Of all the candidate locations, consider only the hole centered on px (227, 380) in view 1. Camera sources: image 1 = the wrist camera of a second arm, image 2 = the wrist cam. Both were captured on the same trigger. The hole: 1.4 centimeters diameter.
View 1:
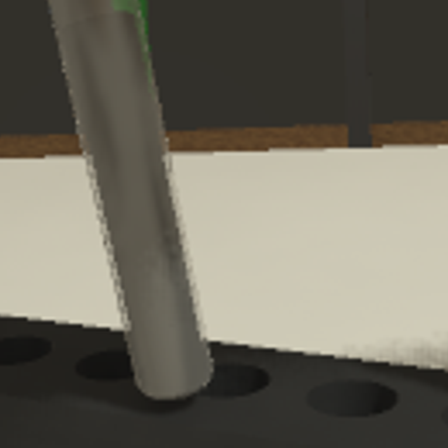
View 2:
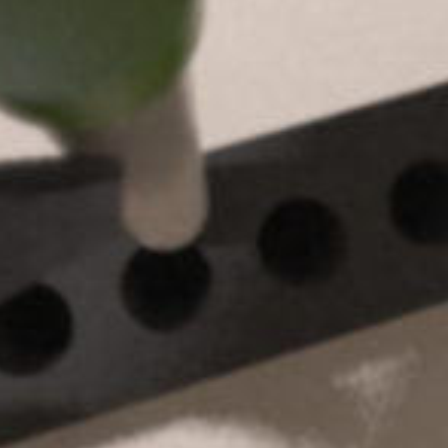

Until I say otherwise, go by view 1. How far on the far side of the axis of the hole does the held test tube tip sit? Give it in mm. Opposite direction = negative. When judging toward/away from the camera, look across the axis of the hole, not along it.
-8.4
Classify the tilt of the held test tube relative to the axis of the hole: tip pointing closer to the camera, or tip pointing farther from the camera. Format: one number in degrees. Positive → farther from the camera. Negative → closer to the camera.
7.8
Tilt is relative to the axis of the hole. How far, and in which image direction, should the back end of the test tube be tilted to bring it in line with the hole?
6.9° to the right
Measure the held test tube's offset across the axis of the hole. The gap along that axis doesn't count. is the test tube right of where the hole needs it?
no
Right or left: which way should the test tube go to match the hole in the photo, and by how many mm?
Right, 8.0 mm
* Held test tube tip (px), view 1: (175, 380)
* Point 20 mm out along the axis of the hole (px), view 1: (219, 261)
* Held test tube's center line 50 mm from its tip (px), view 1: (108, 70)
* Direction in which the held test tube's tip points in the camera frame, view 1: [0.20, 0.91, 0.36]
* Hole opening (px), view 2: (167, 285)
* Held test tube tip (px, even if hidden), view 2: (166, 207)
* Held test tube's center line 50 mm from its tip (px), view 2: (139, 147)
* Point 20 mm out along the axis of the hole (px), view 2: (159, 306)
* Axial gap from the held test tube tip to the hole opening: 3.9 mm
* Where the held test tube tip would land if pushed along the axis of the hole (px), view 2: (167, 206)
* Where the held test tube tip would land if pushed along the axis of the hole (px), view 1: (177, 404)
